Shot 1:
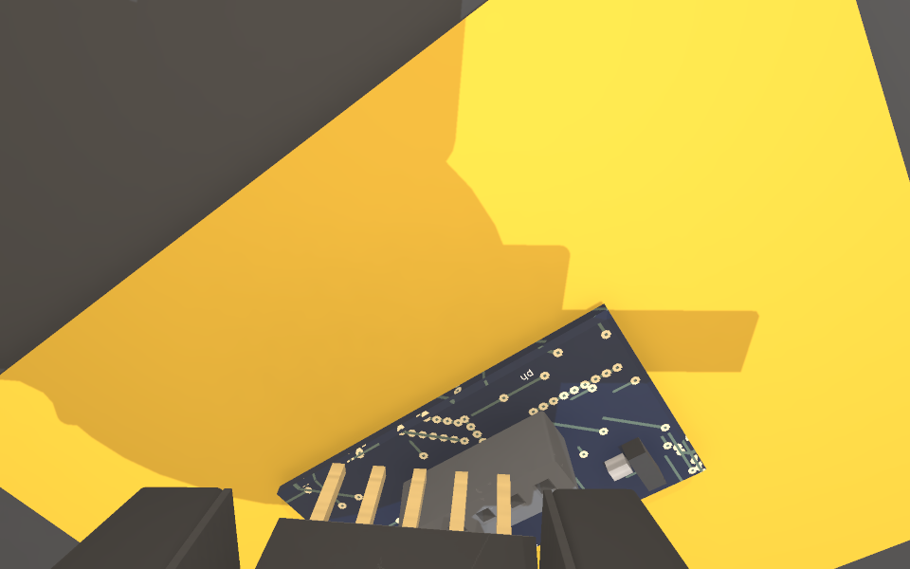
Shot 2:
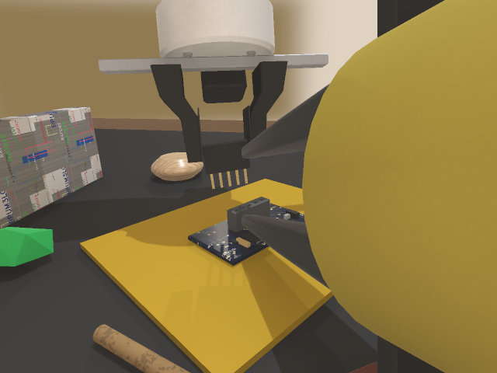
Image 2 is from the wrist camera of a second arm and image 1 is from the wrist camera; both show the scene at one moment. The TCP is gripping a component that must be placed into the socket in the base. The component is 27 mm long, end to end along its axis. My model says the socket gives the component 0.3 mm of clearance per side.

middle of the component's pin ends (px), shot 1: [420, 473]
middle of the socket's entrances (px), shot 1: [485, 516]
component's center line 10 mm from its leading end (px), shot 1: [406, 544]
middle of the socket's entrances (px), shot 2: [249, 204]
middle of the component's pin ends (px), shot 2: [230, 185]
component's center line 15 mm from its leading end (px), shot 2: [226, 162]
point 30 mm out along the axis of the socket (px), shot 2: [247, 153]
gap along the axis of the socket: 7.1 mm
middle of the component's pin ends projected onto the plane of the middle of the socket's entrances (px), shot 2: [230, 196]
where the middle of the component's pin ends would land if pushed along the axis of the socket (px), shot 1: [423, 434]

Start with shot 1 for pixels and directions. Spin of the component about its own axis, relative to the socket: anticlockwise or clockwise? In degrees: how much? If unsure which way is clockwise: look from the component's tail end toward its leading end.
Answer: 34.7° clockwise

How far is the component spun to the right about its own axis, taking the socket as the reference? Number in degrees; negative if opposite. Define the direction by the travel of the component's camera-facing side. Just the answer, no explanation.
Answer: 34.7

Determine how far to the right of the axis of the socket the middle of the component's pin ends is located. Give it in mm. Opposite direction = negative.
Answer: -8.7

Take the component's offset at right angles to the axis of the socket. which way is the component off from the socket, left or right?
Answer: left

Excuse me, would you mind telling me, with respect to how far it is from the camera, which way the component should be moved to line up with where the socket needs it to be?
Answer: Farther from the camera

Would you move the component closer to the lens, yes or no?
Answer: No

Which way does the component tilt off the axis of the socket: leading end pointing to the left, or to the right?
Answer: right

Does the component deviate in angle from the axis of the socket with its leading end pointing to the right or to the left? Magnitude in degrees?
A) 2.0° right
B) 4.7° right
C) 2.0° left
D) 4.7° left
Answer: B

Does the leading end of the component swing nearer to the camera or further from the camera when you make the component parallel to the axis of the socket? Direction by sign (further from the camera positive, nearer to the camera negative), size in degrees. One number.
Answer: 0.2

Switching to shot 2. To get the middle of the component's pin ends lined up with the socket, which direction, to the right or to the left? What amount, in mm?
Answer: 10.8 mm right
